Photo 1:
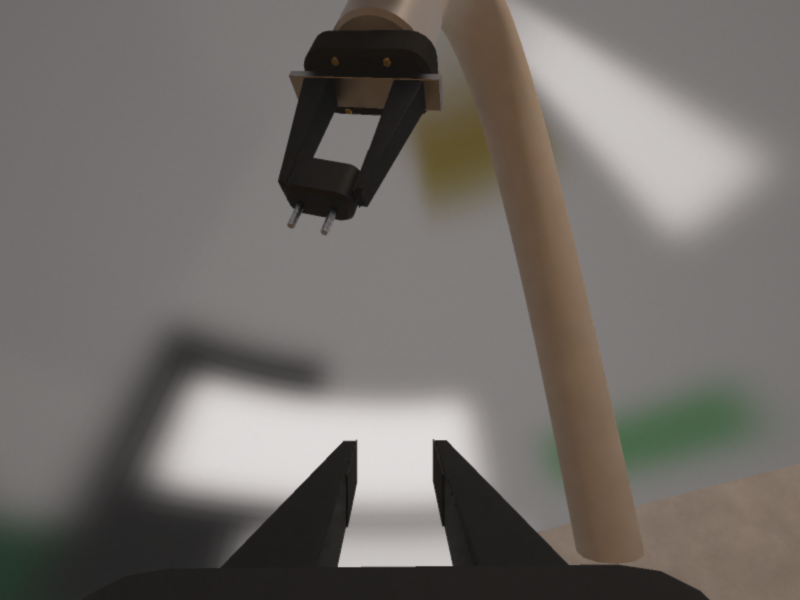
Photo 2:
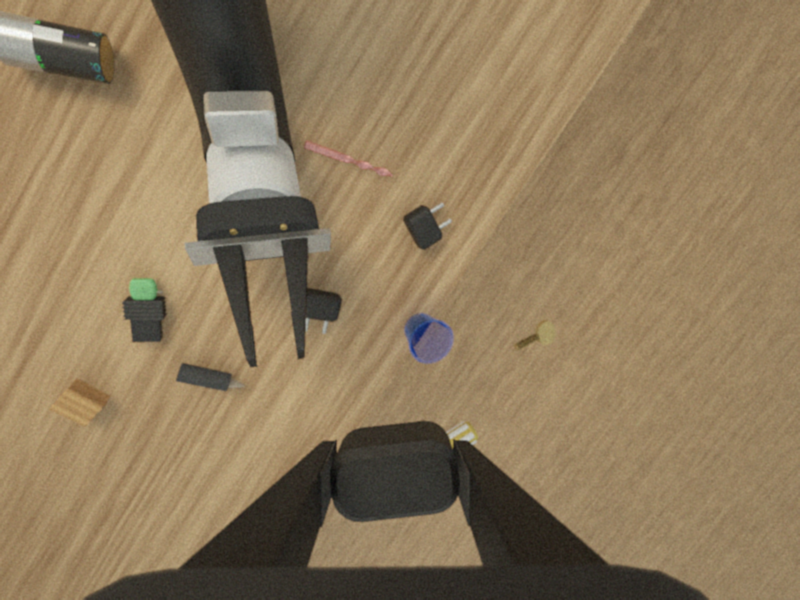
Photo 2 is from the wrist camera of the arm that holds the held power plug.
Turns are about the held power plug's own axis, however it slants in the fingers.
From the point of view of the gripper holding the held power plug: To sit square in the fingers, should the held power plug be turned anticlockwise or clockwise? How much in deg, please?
Clockwise, 6°
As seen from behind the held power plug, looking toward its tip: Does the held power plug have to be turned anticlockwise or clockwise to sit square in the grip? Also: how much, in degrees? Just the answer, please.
Clockwise, 6°
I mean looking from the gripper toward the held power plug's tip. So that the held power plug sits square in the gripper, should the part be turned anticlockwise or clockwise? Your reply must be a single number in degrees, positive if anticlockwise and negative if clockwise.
-6
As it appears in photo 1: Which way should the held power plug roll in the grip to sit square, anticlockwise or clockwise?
Anticlockwise
